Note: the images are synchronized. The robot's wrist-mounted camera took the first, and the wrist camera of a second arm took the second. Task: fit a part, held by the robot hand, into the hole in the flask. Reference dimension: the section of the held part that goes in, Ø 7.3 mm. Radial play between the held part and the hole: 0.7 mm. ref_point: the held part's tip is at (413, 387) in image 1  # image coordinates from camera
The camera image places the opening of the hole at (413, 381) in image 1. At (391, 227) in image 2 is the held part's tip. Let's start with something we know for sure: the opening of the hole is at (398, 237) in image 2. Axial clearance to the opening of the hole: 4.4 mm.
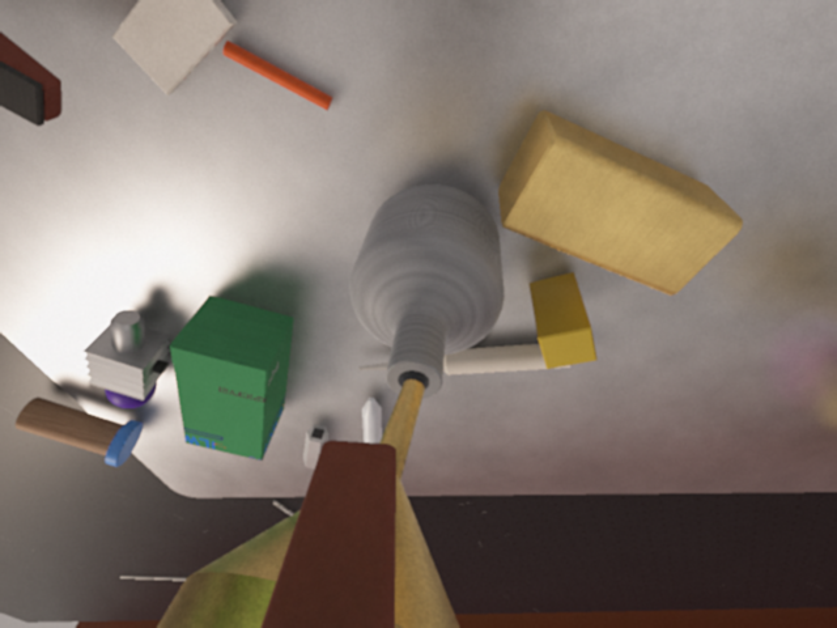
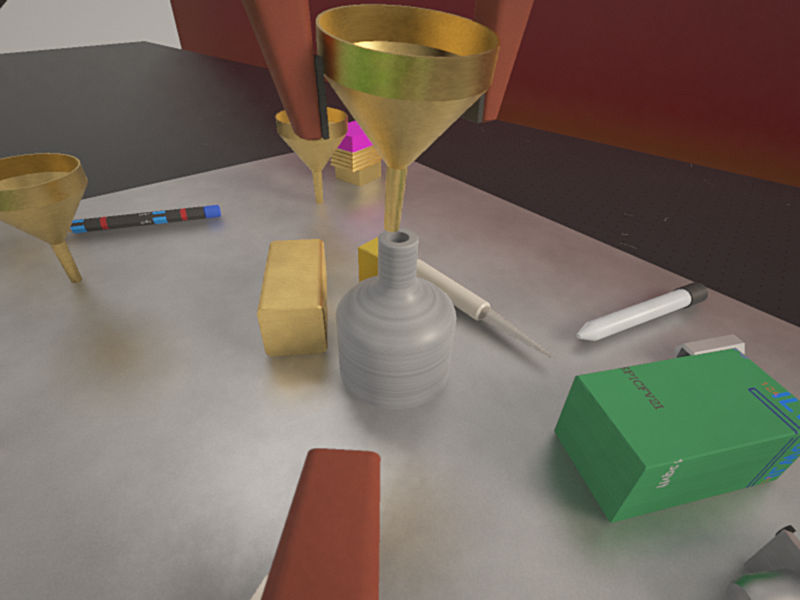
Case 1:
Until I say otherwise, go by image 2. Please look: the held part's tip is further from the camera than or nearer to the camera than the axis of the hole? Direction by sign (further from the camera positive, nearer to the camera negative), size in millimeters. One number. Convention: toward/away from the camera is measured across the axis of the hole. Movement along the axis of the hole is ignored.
-0.9

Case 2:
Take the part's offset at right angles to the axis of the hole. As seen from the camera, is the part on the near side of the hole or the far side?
near

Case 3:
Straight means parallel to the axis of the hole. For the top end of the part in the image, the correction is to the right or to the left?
left

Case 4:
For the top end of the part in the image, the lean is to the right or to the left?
right

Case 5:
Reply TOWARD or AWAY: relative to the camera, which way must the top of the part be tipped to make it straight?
AWAY

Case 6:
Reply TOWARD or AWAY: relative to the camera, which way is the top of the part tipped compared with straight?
TOWARD
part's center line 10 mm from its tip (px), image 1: (403, 418)
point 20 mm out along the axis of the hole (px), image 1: (404, 445)
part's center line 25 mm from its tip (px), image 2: (397, 166)
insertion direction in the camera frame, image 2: [-0.03, 0.79, 0.61]
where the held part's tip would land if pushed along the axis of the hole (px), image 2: (391, 238)
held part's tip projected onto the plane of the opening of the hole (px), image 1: (415, 374)
